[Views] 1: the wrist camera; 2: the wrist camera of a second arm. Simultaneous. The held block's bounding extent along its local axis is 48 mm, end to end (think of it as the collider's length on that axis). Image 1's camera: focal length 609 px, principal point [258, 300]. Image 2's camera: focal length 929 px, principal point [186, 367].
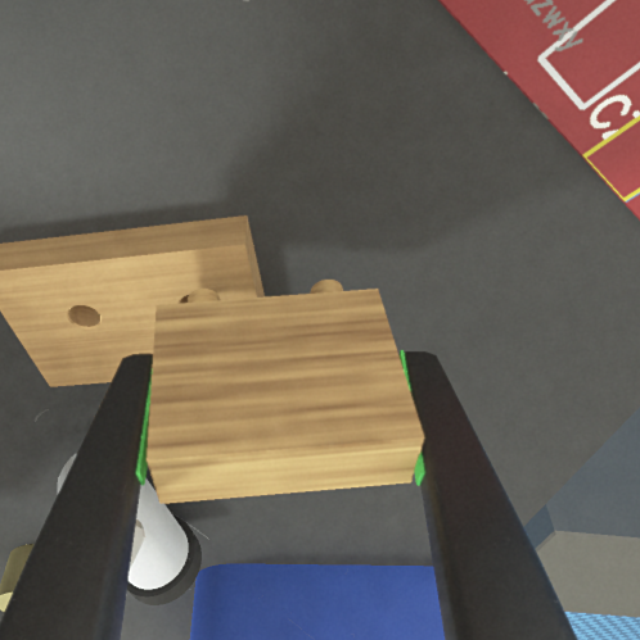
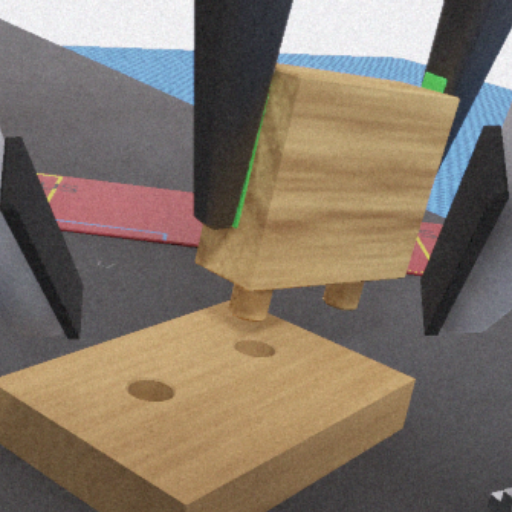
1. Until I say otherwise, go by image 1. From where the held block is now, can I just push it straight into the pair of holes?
No. Tilt the held block's rear end 6 degrees left, pivoting on its leading end. Turn it 8 degrees counterclockwise, as seen from its rear end. Shift the held block 30.0 mm left and 14.3 mm farther from the camera. Then guide it straight in.
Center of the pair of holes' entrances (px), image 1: [139, 311]
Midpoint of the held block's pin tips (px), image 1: [265, 294]
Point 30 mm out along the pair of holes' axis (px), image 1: [115, 410]
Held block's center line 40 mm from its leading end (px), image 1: [282, 437]
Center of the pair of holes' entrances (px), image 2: [206, 366]
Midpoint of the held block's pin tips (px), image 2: [295, 309]
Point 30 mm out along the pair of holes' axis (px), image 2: [229, 210]
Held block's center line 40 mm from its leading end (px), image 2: [345, 119]
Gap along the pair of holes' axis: 2.1 mm
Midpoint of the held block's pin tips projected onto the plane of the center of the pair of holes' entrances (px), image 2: [293, 318]
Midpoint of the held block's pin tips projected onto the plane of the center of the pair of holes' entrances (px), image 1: [265, 288]
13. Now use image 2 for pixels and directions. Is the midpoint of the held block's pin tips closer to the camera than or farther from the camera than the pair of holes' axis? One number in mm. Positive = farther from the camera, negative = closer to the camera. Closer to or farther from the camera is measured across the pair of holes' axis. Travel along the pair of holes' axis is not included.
+29.5
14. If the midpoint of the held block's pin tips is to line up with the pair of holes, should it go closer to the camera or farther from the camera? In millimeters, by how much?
Closer, 29.5 mm
